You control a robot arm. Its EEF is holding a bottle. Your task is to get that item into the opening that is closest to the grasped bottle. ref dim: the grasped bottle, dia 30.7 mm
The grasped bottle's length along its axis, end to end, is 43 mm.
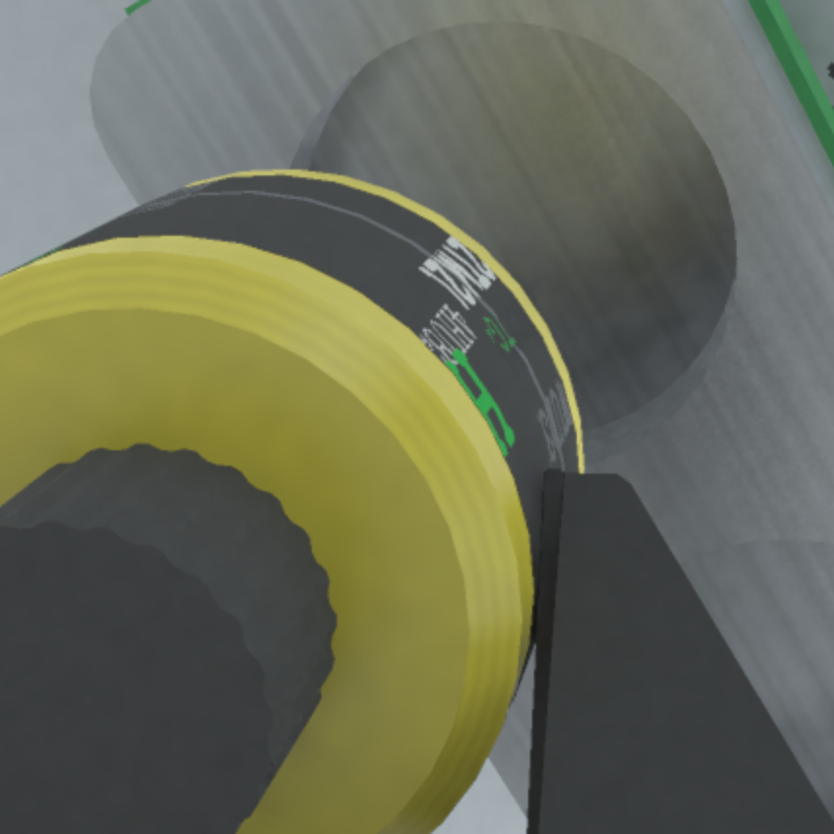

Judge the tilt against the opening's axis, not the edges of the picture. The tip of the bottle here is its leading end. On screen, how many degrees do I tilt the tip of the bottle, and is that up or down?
3°, up
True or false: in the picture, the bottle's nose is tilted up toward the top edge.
False
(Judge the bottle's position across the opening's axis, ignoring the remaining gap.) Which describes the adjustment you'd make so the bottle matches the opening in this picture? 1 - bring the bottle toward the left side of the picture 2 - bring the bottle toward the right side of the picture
2
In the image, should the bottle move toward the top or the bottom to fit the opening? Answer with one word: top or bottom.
bottom
